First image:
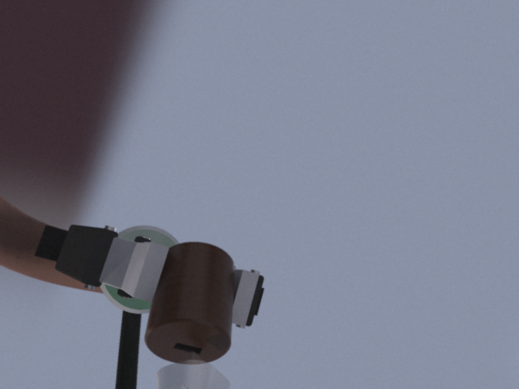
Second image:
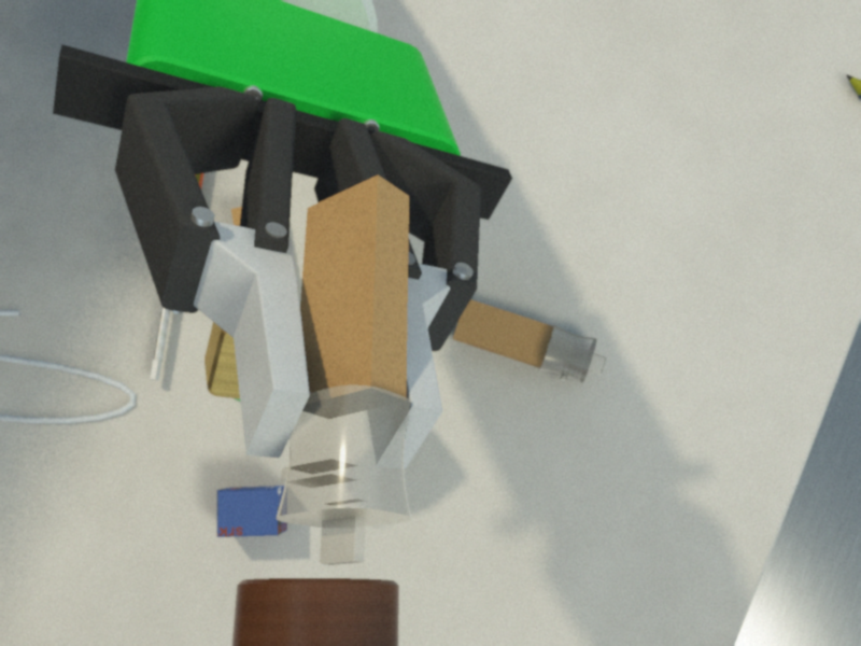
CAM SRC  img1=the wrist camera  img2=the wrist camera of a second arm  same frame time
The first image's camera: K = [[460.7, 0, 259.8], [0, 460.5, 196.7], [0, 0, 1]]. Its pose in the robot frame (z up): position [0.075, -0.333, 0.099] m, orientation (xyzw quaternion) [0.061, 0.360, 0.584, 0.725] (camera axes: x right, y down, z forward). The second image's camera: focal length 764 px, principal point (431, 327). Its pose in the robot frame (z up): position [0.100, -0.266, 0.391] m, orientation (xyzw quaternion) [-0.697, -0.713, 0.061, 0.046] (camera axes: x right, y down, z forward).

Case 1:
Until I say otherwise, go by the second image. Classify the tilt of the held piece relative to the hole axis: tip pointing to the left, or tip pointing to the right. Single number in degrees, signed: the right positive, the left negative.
0
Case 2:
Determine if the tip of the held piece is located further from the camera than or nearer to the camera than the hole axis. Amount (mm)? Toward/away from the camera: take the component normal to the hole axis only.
0 mm
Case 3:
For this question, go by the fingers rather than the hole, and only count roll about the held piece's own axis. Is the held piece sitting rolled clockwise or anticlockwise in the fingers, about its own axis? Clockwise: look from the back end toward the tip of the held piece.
Anticlockwise
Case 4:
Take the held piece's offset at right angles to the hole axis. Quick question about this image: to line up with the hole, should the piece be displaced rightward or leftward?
It should be displaced leftward.
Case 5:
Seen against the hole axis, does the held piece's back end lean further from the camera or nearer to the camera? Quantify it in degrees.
Further, 2°
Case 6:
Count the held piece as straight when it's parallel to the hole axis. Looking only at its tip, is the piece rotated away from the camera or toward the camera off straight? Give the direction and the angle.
Toward the camera, 2°
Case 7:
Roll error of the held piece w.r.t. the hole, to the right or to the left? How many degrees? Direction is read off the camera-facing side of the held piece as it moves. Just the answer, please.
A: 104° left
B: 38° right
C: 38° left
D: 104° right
C
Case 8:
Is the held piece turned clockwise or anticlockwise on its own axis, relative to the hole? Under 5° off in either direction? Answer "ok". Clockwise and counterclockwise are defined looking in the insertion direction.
Clockwise
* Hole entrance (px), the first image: (188, 348)
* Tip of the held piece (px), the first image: (196, 358)
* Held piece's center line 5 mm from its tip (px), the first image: (195, 372)
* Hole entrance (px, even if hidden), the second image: (324, 580)
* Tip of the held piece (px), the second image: (341, 563)
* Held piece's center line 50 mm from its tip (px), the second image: (352, 309)
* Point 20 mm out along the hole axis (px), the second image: (329, 467)
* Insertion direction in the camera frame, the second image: [0.00, 0.94, -0.35]
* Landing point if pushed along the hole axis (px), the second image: (340, 580)
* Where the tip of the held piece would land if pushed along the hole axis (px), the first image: (197, 350)
